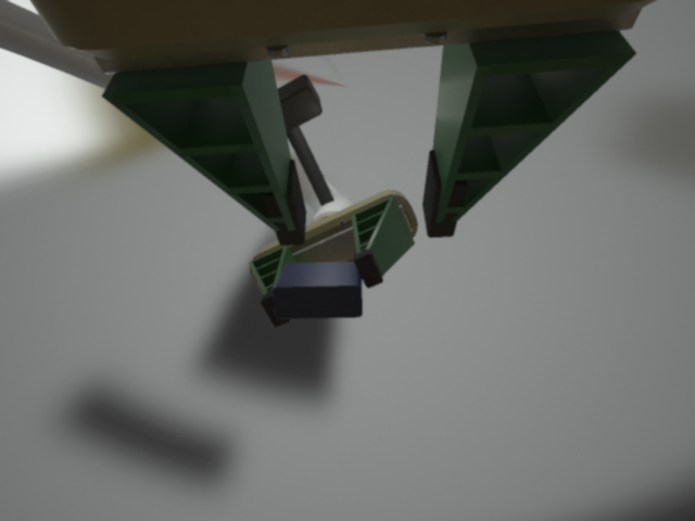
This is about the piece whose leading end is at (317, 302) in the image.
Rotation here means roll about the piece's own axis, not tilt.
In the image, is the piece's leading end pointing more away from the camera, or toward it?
Toward

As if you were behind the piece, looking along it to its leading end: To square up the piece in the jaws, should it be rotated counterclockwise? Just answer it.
No
